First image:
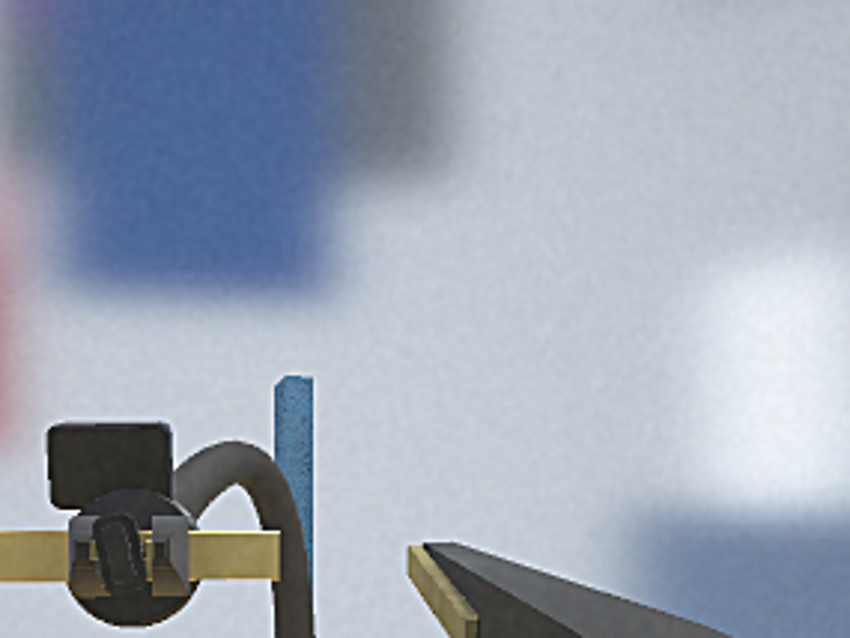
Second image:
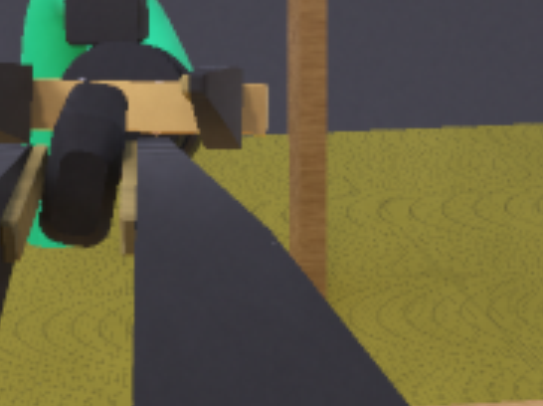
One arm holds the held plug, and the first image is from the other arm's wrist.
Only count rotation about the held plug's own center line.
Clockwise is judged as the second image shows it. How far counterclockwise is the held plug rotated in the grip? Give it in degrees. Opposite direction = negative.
-12.3

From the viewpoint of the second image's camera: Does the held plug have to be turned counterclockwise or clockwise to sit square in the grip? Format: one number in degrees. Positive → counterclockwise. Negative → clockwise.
+12.3

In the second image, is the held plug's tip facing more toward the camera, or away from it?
away

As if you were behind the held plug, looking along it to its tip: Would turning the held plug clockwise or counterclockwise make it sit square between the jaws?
counterclockwise
